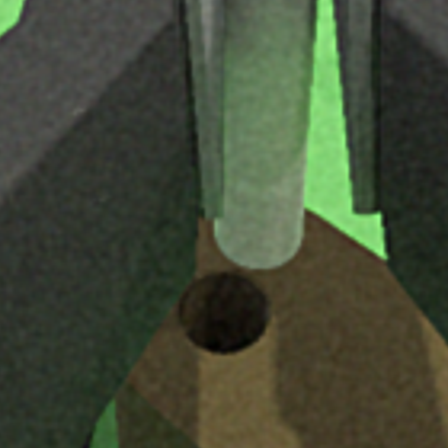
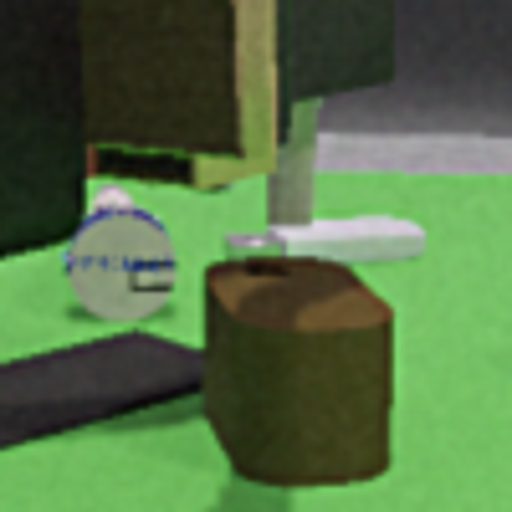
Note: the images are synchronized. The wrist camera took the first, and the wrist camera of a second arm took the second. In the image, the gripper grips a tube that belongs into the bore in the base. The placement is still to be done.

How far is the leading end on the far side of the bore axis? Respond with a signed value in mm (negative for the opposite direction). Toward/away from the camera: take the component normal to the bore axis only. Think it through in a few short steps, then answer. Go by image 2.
Image 2: leading end at (289, 222), bore at (266, 270)
Image 1: leading end at (258, 230), bore at (223, 309)
Let g be the gap along the axis, d the offset away from image 2's camera, and s the offset to the right in image 2
s ≈ 3.8 mm
In image 2 it looks 8.2 mm out along the axis: 0.97 g + 0.25 d = 8.2
In image 1 it looks 3.4 mm across the axis (right is positive): -0.58 d + 0.81 s = 3.4
Solving: g = 8.6 mm, d = -0.6 mm
Final answer: -0.6

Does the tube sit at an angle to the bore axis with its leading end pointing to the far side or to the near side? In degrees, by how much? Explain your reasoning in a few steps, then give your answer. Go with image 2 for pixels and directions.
If it were straight, the tube would be seen about 77° from end-on
It's seen about 76° from end-on
Its back end leans 77 - 76 = 1° to the near side, so its leading end points to the far side
Final answer: Far side, 1°

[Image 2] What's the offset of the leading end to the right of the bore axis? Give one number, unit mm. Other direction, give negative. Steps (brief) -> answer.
Leading end at (289, 222), bore at (266, 270)
Gap along the axis ≈ 8.7 mm
Pushed straight in, it lands at (288, 271)
Its miss has a component of 21.7 px right
Scale that way ≈ 5.79 px/mm
Offset = 21.7 / 5.79 = 3.7 mm
Final answer: 3.7
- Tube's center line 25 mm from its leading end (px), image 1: (269, 26)
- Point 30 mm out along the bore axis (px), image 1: (217, 73)
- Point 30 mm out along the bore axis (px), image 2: (267, 97)
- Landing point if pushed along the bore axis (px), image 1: (258, 293)

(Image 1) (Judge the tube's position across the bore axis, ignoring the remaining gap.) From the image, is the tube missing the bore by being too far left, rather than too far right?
No

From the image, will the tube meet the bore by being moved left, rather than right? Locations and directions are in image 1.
Yes

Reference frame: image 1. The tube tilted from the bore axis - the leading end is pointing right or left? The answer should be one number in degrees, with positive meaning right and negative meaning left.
-2

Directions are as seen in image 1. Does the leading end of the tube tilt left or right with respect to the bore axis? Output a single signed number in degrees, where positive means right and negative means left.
-2
